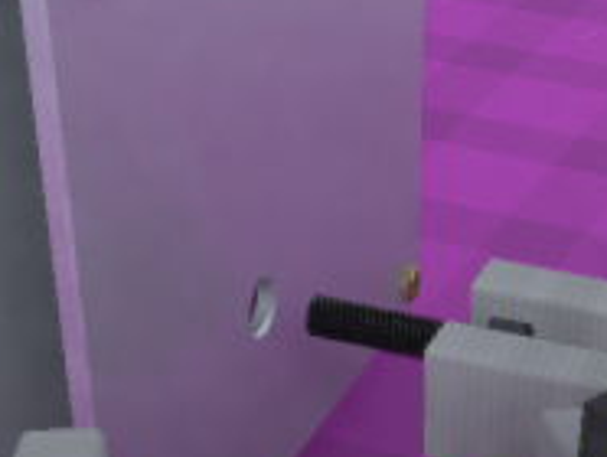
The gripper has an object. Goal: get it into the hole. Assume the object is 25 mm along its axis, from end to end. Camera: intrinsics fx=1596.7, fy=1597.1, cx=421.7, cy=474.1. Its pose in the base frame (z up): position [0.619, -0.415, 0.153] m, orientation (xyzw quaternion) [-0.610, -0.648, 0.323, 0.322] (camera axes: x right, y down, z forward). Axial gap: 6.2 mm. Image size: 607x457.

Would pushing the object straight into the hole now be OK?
Yes. It's lined up and straight, so guide it straight in.

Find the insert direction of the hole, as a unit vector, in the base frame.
[-0.30, -0.95, 0.00]

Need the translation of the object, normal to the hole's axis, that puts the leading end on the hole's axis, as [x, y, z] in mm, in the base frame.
[0.0, 0.0, -0.2]
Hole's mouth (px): (263, 306)
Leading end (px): (313, 314)
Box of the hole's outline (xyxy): [251, 278, 274, 333]
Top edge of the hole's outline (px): (268, 278)
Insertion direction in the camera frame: [-0.94, -0.22, 0.27]
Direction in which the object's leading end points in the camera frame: [-0.94, -0.22, 0.27]
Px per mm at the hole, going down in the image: 8.7
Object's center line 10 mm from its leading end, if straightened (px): (394, 331)
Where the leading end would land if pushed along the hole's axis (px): (263, 304)
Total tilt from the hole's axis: 0°
